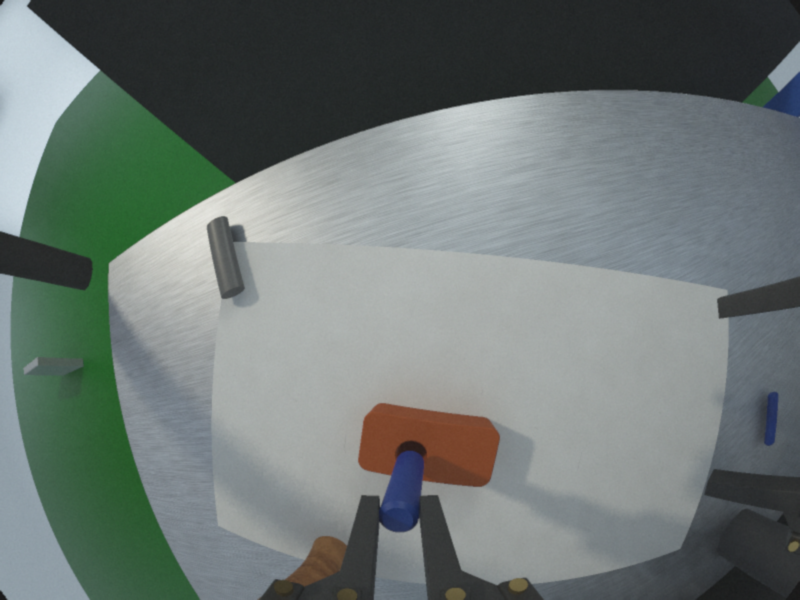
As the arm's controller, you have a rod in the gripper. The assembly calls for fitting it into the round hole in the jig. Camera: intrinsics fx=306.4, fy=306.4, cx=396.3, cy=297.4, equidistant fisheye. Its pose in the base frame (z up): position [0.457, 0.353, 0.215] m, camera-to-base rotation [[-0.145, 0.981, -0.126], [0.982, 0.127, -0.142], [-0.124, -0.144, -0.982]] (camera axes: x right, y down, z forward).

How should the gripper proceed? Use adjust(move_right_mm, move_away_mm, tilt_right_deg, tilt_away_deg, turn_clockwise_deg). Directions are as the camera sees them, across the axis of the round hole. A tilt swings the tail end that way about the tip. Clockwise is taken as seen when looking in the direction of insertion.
adjust(-0.1, -0.3, 0, 0, 0)
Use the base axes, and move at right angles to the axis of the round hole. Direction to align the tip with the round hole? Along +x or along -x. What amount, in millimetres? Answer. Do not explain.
-x, 0.3 mm
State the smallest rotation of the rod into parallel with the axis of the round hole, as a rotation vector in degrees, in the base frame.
[0, 0, 0]
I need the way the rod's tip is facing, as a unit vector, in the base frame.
[0.00, -0.01, -1.00]
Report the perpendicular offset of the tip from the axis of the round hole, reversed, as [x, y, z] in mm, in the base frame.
[-0.3, -0.1, 0.0]
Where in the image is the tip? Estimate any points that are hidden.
[410, 462]
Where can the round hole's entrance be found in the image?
[411, 455]
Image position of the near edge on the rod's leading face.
[412, 453]
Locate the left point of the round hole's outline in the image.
[396, 452]
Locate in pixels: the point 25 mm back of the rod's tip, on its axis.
[405, 483]
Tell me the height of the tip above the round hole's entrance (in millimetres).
8.8 mm
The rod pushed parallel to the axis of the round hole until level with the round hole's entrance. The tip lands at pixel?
[411, 456]
